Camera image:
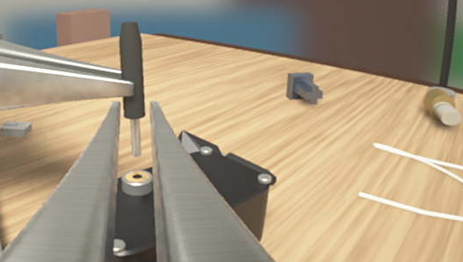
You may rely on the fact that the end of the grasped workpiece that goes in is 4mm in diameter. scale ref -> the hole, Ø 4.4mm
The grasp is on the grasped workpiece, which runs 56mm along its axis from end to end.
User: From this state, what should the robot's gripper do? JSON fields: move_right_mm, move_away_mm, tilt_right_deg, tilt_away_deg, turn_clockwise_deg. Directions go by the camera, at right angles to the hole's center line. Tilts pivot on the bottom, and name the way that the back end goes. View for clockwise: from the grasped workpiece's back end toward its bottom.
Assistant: {"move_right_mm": 0.0, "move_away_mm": -0.1, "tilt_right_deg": 2, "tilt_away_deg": 0, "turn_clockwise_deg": 0}

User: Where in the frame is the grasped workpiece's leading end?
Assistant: [136, 155]

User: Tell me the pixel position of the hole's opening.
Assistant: [137, 176]

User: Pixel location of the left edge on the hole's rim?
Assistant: [132, 176]

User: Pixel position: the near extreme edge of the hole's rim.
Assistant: [137, 179]

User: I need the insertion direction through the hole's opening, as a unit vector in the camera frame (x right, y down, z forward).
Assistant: [0.02, 0.96, 0.28]

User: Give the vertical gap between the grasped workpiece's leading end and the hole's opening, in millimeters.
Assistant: 10.1 mm

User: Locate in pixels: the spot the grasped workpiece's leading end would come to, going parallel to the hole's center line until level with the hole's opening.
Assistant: [137, 176]
